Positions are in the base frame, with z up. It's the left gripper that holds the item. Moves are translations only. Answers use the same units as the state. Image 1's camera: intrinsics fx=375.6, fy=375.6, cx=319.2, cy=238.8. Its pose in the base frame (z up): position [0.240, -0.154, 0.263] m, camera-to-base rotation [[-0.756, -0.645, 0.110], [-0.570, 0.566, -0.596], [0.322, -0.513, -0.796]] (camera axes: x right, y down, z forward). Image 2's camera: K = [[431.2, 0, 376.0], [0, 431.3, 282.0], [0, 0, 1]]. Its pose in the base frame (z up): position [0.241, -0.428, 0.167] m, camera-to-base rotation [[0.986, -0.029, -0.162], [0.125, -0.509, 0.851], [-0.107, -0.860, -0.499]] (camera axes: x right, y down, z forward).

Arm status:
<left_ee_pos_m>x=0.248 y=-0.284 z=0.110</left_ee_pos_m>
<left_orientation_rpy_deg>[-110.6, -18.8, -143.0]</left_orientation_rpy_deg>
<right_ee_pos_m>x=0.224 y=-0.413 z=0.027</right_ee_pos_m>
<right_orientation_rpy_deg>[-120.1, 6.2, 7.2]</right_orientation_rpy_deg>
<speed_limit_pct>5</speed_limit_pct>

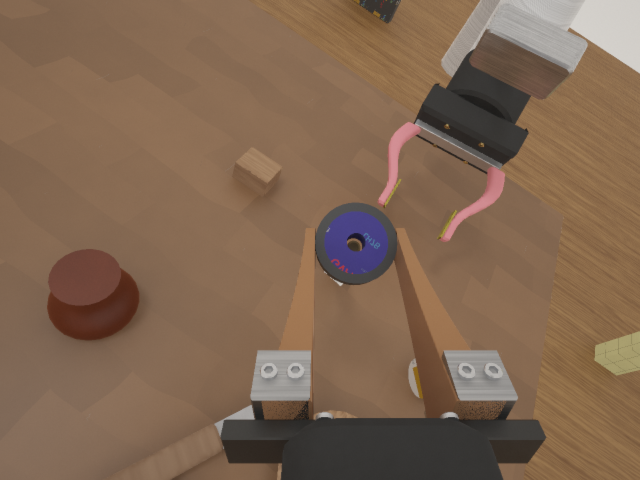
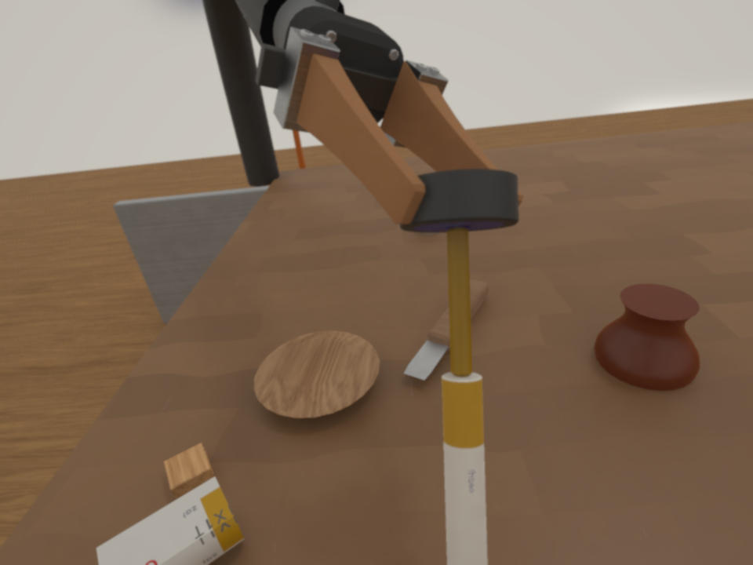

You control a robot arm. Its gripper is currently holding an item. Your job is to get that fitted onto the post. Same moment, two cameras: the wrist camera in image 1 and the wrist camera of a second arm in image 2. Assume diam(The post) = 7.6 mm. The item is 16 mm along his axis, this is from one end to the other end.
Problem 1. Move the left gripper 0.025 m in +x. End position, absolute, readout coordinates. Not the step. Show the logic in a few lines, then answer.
Now at x=0.248 y=-0.284 z=0.110
Move by x=0.025 y=0.000 z=0.000
x: 0.248 + 0.025 = 0.273
y: -0.284 + 0.000 = -0.284
z: 0.110 + 0.000 = 0.110
Answer: x=0.273 y=-0.284 z=0.110
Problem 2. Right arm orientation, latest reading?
[-120.1, 6.2, 7.2]
